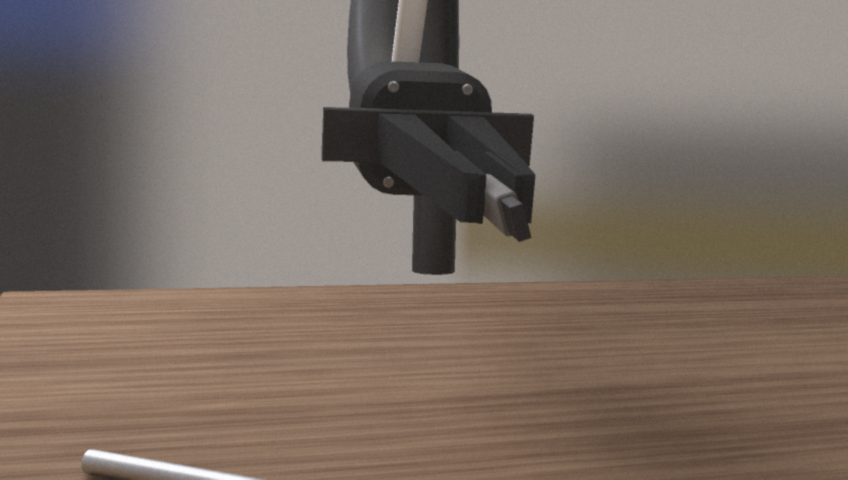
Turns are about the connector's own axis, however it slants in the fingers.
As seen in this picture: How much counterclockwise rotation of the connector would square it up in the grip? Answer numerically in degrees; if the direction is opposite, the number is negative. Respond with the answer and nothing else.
-19

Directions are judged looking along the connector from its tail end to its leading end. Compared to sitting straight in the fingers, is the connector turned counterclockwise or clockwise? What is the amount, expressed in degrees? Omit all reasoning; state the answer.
clockwise, 19 degrees
